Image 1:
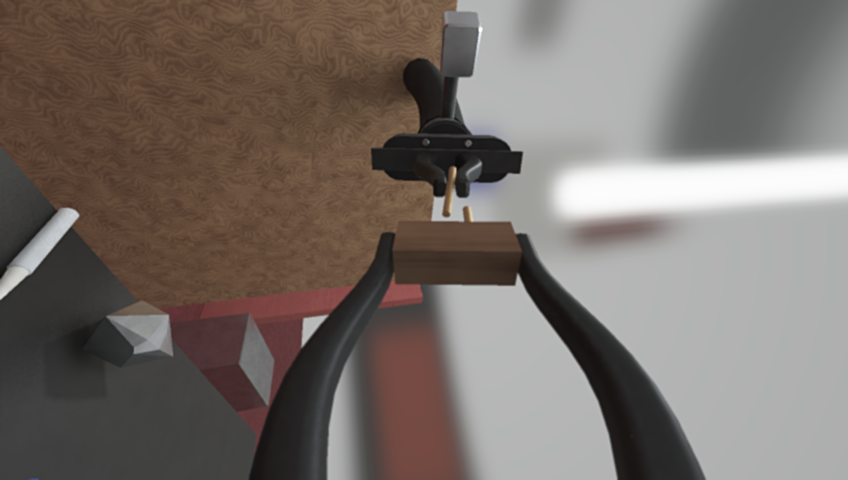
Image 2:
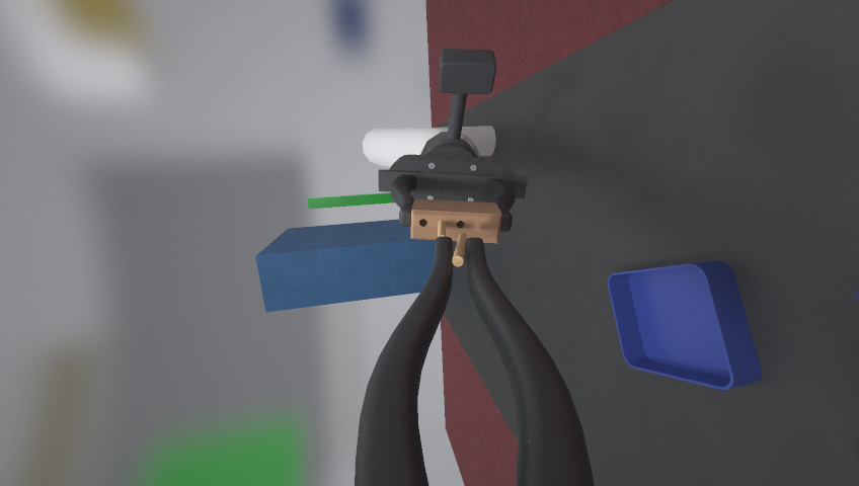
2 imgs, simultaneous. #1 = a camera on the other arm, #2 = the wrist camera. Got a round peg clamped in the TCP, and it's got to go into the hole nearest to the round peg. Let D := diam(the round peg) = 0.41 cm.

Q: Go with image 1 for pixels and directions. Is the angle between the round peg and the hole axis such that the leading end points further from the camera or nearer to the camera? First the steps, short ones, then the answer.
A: Leading end at [446, 214]
30 mm back along its center line: [451, 181]
If it were straight, that would be at [445, 188]
The difference has a component of 7.3 px nearer to the camera
At about 1.65 px/mm, that's 7.3 / 1.65 = 4.4 mm
Its tail end leans asin(4.4 / 30) = 8° that way, so its leading end points further from the camera
Final answer: Further

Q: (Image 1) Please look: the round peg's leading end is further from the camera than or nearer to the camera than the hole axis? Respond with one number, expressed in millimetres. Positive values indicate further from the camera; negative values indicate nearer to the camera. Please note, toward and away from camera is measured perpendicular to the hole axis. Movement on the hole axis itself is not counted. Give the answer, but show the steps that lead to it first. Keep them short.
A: Image 1: leading end at [446, 214], hole at [447, 232]
Image 2: leading end at [462, 236], hole at [460, 224]
Let g be the gap along the axis, d the offset away from image 1's camera, and s the offset to the right in image 1
s ≈ -0.3 mm
In image 1 it looks 8.8 mm out along the axis: 0.54 g - 0.84 d = 8.8
In image 2 it looks 5.8 mm out along the axis: 0.34 g + 0.91 d - 0.25 s = 5.8
Solving: g = 16.5 mm, d = 0.1 mm
Final answer: +0.1

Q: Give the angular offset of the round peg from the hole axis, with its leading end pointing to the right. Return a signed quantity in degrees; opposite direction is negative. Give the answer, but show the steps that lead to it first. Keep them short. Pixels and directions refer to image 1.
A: Leading end at [446, 214]
30 mm back along its center line: [451, 181]
If it were straight, that would be at [445, 188]
The difference has a component of 6.2 px to the right
At about 1.79 px/mm, that's 6.2 / 1.79 = 3.5 mm
Its tail end leans asin(3.5 / 30) = 7° that way, so its leading end points to the left
Final answer: -7
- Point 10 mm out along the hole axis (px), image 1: [447, 220]
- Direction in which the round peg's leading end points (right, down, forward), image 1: [-0.14, 0.68, -0.72]
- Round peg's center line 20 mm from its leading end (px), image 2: [460, 246]
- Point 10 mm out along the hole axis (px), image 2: [461, 231]
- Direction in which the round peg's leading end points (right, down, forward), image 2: [0.14, -0.23, 0.96]
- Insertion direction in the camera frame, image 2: [0.04, -0.38, 0.92]
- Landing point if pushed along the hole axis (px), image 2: [461, 225]
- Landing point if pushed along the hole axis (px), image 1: [447, 232]
